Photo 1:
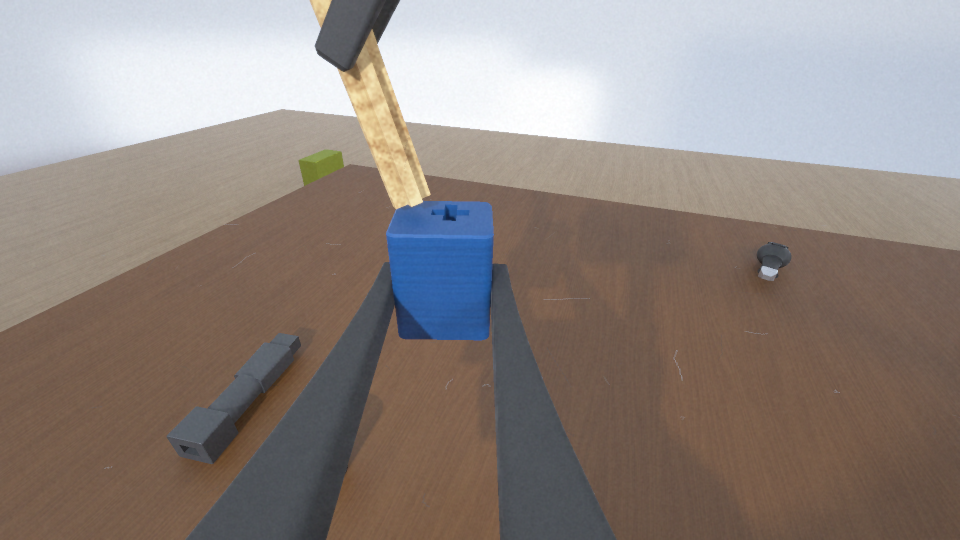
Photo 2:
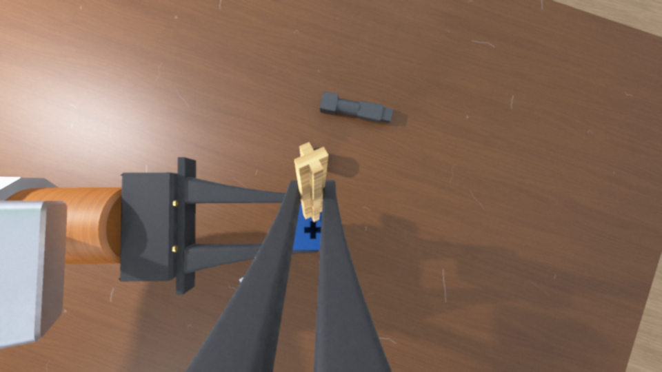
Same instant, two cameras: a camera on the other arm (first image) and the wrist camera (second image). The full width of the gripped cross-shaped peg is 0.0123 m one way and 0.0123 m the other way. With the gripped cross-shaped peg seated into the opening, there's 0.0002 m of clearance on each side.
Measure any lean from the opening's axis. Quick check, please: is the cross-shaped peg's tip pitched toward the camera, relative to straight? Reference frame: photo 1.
Yes
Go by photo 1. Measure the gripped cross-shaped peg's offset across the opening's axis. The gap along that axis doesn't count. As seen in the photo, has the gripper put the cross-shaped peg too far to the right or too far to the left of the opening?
It has put it too far to the left.
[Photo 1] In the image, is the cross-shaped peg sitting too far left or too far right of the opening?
Left
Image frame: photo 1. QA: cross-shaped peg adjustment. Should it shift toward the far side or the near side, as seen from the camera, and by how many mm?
Near side, 1.6 mm
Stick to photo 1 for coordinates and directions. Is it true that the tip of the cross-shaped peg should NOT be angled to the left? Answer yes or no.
no
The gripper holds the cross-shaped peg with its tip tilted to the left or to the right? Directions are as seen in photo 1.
The tip is tilted to the right.
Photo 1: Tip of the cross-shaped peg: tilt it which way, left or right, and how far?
16° to the left
